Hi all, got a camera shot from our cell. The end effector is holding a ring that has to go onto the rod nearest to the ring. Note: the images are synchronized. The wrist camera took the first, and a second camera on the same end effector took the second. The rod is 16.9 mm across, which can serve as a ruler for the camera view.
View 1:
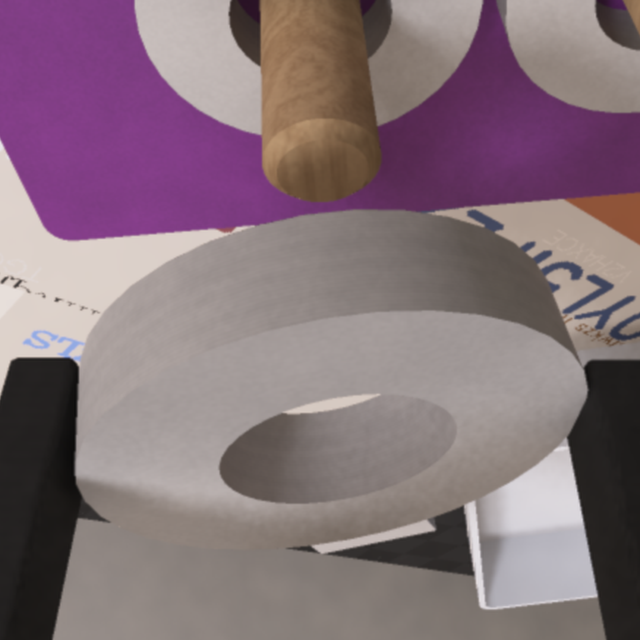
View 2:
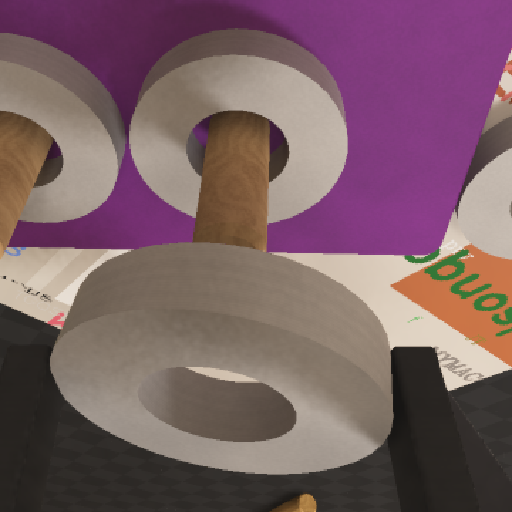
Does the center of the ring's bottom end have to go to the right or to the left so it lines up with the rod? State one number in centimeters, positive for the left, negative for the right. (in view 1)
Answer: -0.2
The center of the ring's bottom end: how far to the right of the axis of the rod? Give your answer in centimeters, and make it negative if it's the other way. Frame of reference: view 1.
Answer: -0.2
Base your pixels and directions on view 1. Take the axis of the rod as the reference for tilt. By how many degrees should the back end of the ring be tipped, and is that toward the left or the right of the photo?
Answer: 6°, toward the left.
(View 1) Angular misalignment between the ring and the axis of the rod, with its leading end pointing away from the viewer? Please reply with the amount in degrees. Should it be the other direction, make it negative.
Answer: 0
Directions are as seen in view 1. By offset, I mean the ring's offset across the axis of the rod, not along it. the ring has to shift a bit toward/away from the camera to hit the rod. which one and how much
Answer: toward, 6 mm
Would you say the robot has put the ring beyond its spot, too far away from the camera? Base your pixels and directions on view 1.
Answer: Yes
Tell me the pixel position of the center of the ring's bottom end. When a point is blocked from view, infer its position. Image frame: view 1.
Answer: (323, 360)
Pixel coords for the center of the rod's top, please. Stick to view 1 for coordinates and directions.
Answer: (322, 172)
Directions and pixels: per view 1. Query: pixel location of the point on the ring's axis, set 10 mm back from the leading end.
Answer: (336, 435)
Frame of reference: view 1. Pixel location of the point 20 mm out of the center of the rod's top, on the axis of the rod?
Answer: (332, 291)
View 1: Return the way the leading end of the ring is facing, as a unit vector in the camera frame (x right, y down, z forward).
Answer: [-0.17, -0.74, 0.66]
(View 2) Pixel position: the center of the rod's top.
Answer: (228, 254)
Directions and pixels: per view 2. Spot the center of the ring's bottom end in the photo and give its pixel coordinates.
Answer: (227, 345)
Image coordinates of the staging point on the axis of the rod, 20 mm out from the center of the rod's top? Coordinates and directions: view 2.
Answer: (222, 331)
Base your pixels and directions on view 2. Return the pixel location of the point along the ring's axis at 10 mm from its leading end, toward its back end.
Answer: (218, 395)
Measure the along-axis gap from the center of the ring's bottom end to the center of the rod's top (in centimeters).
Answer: 2.6 cm
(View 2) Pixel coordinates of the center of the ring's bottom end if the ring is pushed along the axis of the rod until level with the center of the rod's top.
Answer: (235, 238)
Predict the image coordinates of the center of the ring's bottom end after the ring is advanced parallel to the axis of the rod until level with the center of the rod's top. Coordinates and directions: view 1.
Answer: (313, 199)
